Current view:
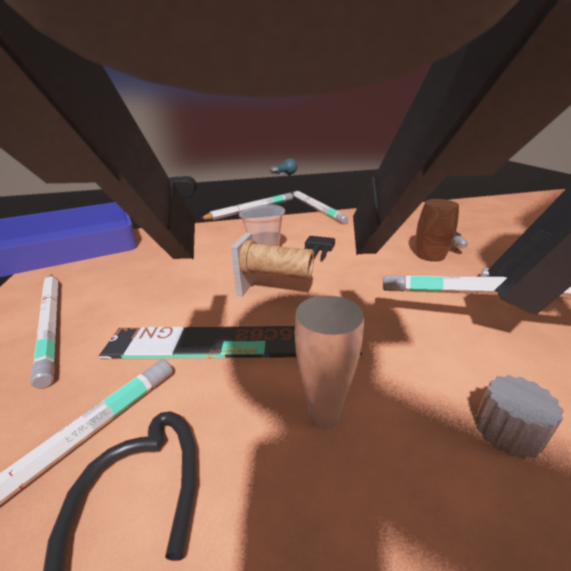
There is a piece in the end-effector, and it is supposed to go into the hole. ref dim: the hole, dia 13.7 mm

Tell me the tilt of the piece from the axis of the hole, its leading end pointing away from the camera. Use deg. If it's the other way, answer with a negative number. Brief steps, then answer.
Leading end at [382, 283]
50 mm back along its center line: [477, 285]
If it were straight, that would be at [475, 294]
The difference has a component of 2.2 px closer to the camera
At about 0.54 px/mm, that's 2.2 / 0.54 = 4.1 mm
Its back end leans asin(4.1 / 50) = 5° that way, so its leading end points farther from the camera
Final answer: +5
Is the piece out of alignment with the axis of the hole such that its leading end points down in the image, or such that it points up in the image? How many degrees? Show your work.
Leading end at [382, 283]
50 mm back along its center line: [477, 285]
If it were straight, that would be at [475, 294]
The difference has a component of 9.1 px up in the image
At about 1.8 px/mm, that's 9.1 / 1.8 = 5.1 mm
Its back end leans asin(5.1 / 50) = 6° that way, so its leading end points down in the image
Final answer: down, 6°
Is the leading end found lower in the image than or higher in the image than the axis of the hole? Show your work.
Leading end at [382, 283], hole at [311, 264]
Gap along the axis ≈ 46.6 mm
Pushed straight in, it lands at [307, 274]
Its miss has a component of 9.9 px down in the image
Scale that way ≈ 1.54 px/mm
Offset = 9.9 / 1.54 = 6.4 mm
Final answer: lower
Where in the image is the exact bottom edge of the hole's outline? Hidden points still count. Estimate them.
[309, 274]
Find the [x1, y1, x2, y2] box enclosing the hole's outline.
[308, 254, 313, 274]
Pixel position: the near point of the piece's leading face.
[382, 283]
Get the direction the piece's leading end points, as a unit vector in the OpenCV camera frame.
[-0.94, -0.03, 0.34]
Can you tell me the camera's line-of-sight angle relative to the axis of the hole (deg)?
79°
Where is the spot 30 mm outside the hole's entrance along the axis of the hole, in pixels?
[357, 269]
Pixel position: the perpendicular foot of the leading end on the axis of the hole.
[383, 272]
